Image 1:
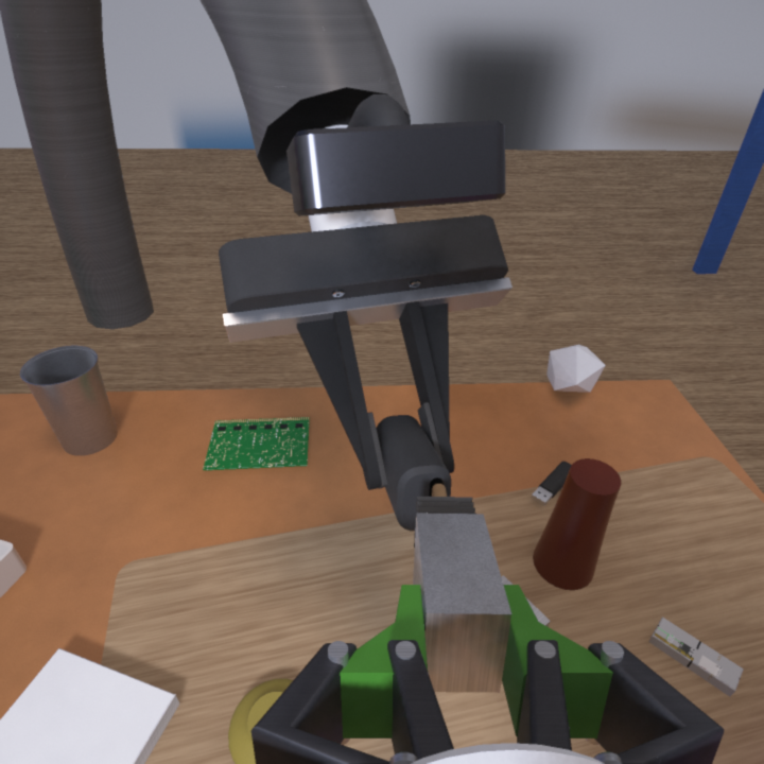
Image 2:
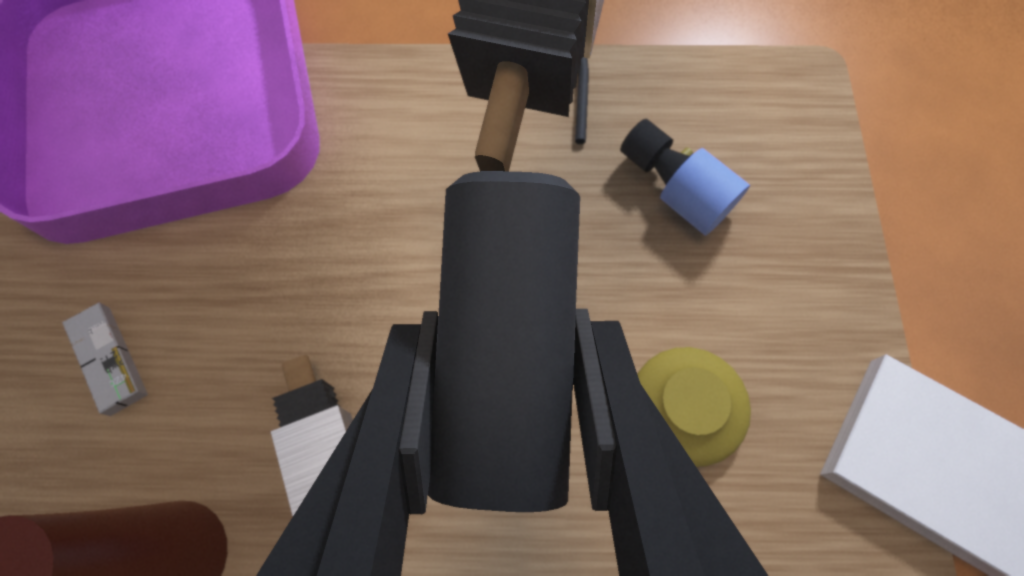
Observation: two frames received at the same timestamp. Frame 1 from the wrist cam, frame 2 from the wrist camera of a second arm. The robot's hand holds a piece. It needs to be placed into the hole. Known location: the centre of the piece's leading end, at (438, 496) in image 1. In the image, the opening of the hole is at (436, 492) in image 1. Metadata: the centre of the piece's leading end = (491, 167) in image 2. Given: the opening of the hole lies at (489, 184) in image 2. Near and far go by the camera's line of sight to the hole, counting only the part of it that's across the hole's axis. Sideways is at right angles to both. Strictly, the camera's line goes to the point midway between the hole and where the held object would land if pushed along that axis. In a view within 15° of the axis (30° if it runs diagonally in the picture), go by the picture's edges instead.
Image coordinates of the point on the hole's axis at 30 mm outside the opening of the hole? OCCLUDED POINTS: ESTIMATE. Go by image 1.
(463, 543)

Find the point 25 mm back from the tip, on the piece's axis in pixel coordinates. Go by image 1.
(445, 542)

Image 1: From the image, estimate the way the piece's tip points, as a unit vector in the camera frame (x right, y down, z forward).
[0.00, -0.40, 0.92]

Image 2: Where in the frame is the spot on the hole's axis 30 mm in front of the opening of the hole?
(499, 3)

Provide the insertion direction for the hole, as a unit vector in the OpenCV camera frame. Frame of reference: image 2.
[-0.05, 1.00, -0.08]

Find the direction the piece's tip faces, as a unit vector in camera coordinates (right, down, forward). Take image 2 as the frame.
[-0.24, 0.96, -0.11]

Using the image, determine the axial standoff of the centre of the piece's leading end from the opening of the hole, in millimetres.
2.8

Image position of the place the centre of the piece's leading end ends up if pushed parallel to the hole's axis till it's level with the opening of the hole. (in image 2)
(490, 185)

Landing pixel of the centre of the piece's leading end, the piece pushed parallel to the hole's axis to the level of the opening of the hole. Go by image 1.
(436, 492)

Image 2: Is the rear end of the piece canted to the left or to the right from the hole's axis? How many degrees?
11° right

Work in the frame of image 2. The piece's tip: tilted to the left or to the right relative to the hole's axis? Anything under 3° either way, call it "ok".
Left

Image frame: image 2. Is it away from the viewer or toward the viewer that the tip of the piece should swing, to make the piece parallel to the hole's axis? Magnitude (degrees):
1° away

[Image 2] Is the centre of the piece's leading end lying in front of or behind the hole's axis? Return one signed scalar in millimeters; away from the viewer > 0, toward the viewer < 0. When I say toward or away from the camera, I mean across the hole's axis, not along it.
0.0

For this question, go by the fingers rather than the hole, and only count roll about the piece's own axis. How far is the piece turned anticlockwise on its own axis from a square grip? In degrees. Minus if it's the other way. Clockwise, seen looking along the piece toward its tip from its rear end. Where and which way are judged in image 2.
-1

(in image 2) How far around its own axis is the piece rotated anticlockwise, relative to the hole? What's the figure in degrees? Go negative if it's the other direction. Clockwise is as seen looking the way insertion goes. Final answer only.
0
